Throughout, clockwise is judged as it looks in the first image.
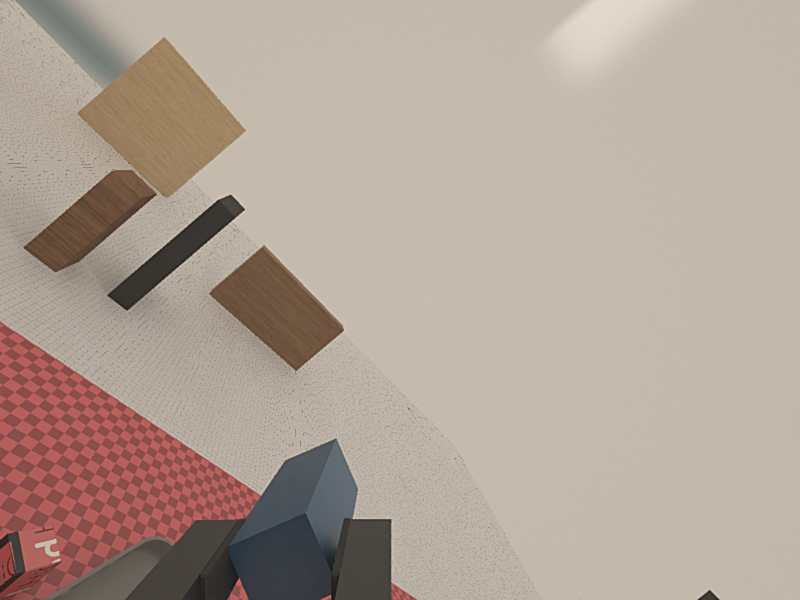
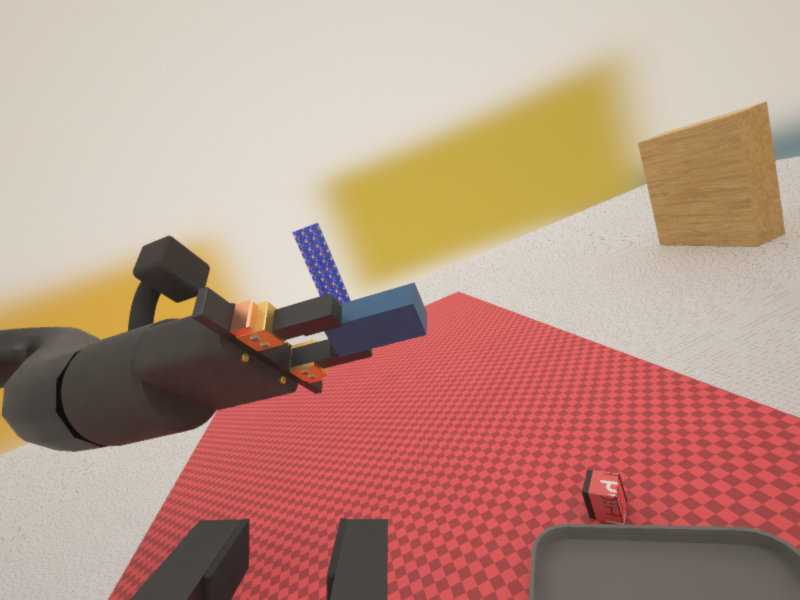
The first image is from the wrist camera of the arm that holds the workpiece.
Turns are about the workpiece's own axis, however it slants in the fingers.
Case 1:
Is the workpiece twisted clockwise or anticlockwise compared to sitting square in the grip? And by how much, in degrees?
anticlockwise, 23 deg
